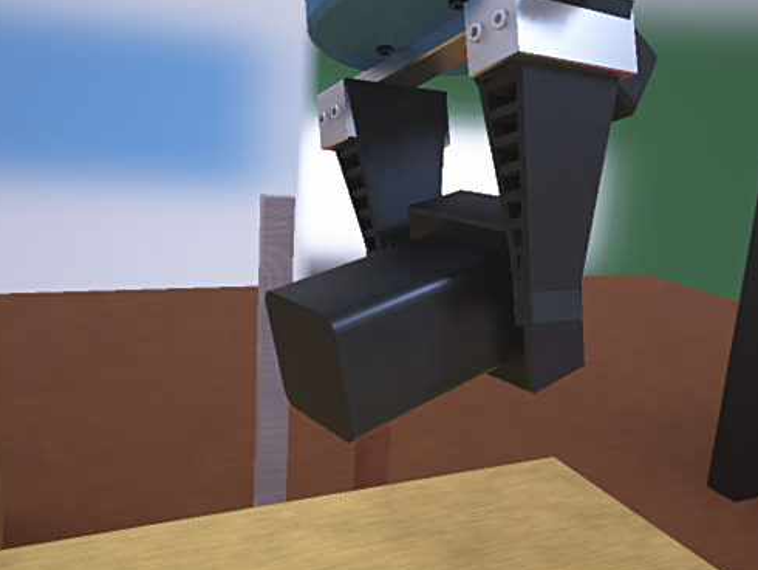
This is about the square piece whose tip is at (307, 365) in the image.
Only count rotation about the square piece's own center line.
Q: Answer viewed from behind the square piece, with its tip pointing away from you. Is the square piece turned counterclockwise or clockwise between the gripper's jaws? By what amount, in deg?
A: Counterclockwise, 16.9°
